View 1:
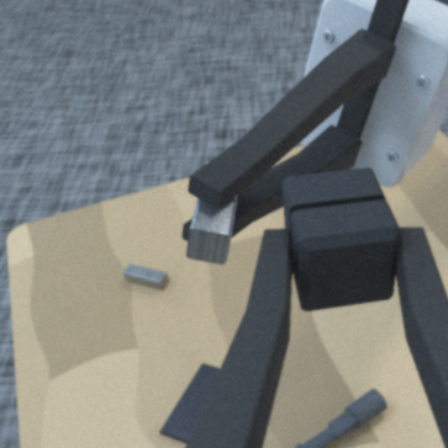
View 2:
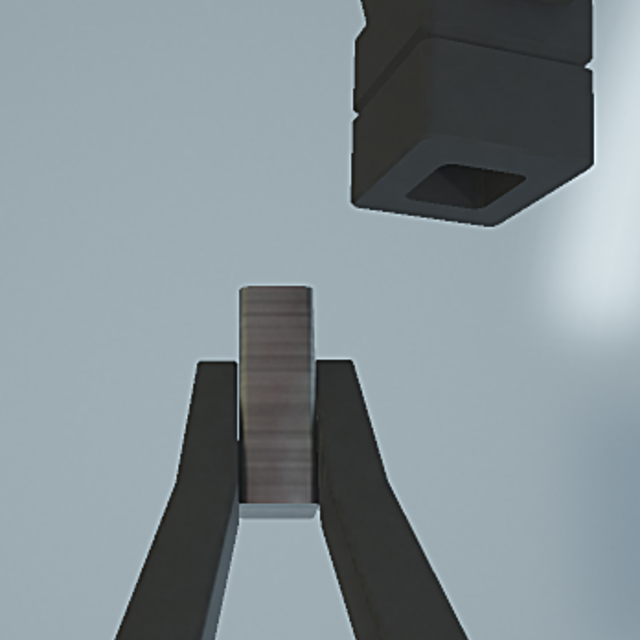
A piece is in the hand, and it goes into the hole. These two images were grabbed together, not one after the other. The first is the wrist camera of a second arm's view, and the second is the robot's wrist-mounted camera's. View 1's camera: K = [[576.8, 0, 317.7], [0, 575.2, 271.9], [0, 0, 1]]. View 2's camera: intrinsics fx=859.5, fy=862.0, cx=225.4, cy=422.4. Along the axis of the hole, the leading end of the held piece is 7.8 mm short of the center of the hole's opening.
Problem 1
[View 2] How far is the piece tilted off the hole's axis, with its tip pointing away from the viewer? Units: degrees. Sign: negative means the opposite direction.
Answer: 10
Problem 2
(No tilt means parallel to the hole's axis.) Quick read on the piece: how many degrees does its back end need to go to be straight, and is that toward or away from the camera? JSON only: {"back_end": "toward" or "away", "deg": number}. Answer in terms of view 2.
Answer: {"back_end": "away", "deg": 10}
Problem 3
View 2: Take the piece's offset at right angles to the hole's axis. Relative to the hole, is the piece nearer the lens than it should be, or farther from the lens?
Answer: Farther
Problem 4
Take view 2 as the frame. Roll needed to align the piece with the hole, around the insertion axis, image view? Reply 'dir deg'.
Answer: cw 15
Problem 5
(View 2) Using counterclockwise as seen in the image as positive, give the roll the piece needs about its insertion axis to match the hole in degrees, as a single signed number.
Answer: -15
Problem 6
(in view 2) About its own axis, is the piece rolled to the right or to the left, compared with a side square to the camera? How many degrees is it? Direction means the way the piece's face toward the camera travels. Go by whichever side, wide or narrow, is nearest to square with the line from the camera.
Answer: Right, 3 degrees
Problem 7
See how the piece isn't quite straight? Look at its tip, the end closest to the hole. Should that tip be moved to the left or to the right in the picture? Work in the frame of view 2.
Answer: Right
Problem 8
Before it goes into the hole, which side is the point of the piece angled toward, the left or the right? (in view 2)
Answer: It's angled toward the left.
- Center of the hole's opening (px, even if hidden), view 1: [327, 208]
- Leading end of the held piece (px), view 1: [208, 247]
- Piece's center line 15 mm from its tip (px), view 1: [215, 211]
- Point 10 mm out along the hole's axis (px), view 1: [319, 184]
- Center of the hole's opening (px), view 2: [463, 187]
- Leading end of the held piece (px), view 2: [275, 302]
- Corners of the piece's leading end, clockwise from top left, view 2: [239, 286], [314, 286], [308, 318], [239, 317]
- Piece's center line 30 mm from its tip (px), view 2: [277, 503]
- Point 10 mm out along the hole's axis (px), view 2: [463, 269]
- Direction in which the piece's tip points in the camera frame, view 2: [0.01, -0.95, 0.30]
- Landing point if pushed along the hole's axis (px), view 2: [277, 251]
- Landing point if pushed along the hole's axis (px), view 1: [209, 267]
